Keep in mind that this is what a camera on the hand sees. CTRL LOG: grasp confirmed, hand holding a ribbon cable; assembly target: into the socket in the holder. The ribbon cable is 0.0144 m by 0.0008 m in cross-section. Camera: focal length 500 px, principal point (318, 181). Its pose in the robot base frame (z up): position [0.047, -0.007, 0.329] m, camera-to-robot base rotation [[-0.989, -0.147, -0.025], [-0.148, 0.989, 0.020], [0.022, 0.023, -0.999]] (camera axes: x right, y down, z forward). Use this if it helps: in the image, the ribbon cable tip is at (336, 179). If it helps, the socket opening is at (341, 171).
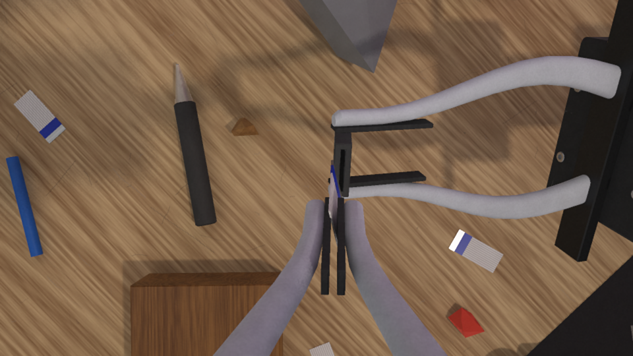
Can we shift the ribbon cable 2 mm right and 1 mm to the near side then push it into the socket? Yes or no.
No. Roll the ribbon cable 15 degrees clockwise, as seen from its back end. Then make that move, and slide it straight in.
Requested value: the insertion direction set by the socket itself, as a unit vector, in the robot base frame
[0.00, -0.38, -0.92]
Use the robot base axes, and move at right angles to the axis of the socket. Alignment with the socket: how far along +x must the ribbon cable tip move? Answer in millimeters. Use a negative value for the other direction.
-1
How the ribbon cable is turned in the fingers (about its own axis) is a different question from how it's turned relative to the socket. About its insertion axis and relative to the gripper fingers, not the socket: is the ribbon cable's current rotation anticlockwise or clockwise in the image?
anticlockwise
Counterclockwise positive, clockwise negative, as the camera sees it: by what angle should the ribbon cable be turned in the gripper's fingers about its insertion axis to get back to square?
-13°
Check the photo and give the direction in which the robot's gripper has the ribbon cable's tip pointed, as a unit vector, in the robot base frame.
[-0.01, -0.41, -0.91]
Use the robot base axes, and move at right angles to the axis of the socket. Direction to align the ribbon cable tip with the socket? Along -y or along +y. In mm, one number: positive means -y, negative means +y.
+1
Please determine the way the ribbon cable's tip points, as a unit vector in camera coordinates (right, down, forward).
[0.05, -0.43, 0.90]
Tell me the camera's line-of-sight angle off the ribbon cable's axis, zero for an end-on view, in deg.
25 degrees
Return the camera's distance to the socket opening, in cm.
16.7 cm
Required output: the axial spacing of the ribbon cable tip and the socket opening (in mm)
5 mm
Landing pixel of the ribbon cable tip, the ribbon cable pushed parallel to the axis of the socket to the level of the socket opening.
(336, 174)
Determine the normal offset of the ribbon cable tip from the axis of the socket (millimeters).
2 mm
